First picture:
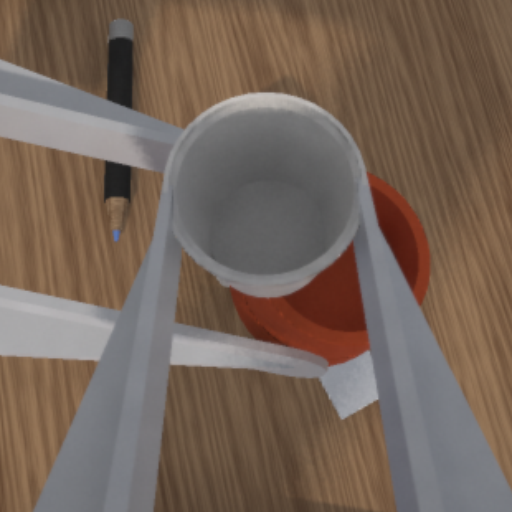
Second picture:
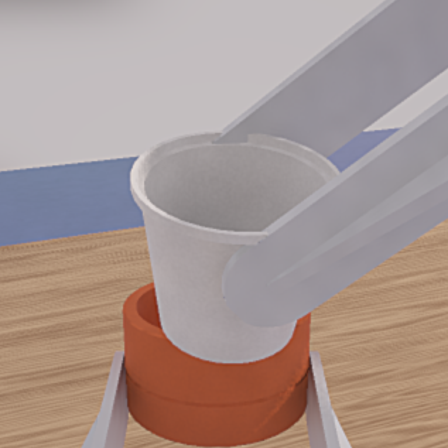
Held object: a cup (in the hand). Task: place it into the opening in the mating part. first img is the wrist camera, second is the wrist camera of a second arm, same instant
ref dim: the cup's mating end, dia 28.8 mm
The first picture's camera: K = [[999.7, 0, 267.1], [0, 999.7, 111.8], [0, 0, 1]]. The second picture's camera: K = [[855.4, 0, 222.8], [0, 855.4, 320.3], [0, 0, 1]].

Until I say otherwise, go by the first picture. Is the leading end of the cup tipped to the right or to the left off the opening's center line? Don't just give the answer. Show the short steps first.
Leading end at [267, 236]
30 mm back along its center line: [265, 192]
If it were straight, that would be at [303, 191]
The difference has a component of 36.7 px to the left
At about 4.74 px/mm, that's 36.7 / 4.74 = 7.7 mm
Its tail end leans asin(7.7 / 30) = 15° that way, so its leading end points to the right
So: right
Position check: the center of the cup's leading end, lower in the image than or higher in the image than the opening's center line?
higher
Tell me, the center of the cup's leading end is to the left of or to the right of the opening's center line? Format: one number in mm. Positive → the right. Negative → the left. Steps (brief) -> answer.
Leading end at [267, 236], opening at [343, 251]
Gap along the axis ≈ 4.1 mm
Pushed straight in, it lands at [263, 241]
Its miss has a component of 79.8 px to the left
Scale that way ≈ 4.07 px/mm
Offset = 79.8 / 4.07 = 19.6 mm
So: -19.6
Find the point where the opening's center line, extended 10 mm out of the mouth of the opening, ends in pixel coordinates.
[356, 238]
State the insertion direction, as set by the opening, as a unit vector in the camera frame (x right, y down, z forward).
[-0.24, 0.41, 0.88]
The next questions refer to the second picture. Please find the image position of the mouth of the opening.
[216, 303]
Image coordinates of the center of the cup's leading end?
[227, 319]
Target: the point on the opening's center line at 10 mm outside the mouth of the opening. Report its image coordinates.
[216, 264]
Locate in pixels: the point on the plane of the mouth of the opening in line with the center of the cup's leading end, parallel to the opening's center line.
[227, 337]
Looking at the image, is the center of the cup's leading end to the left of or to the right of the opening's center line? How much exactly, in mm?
2.4 mm right
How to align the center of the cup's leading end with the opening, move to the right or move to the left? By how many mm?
2.4 mm left
